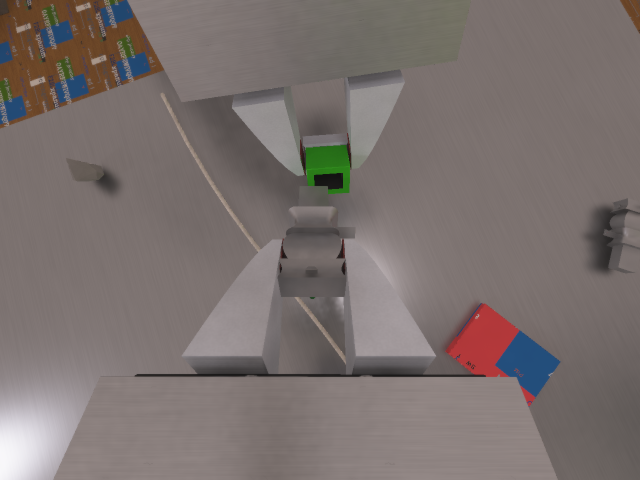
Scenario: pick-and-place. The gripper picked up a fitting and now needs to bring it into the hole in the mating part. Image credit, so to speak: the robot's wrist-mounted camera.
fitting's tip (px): (314, 192)
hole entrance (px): (328, 181)
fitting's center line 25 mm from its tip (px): (313, 224)
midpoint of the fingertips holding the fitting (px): (313, 248)
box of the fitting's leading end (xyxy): [300, 185, 327, 199]
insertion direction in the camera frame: [-0.05, -0.75, 0.66]
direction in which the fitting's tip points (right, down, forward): [0.00, -0.75, 0.66]
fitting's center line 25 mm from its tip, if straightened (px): (315, 224)
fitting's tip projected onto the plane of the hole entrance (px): (313, 182)

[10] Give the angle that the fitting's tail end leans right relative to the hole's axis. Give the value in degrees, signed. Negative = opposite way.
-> -3

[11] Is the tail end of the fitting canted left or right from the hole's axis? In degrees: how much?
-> 3° left
